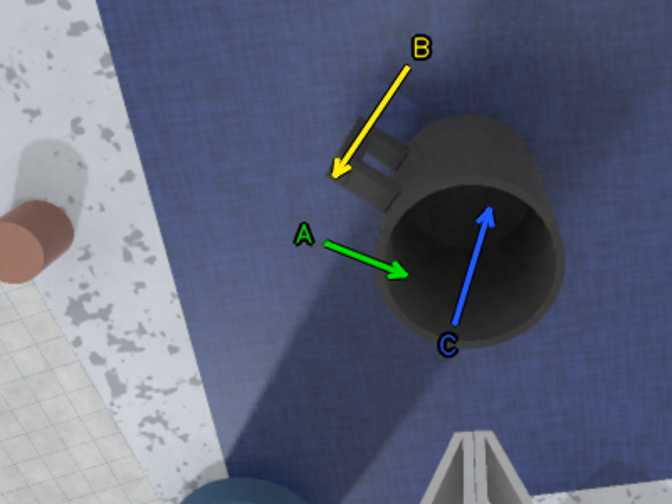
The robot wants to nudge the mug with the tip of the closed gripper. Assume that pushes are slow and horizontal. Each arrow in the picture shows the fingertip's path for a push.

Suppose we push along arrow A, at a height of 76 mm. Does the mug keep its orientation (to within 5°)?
No
